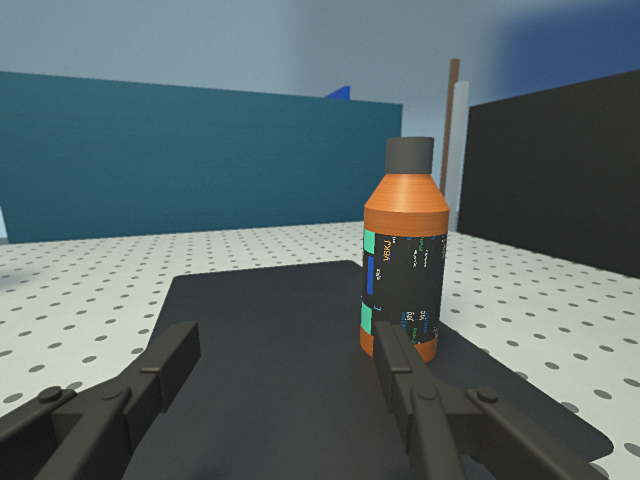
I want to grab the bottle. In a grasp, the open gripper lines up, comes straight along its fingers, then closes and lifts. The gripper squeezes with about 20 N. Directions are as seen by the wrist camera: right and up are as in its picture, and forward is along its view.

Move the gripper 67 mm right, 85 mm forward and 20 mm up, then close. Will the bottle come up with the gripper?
Yes.
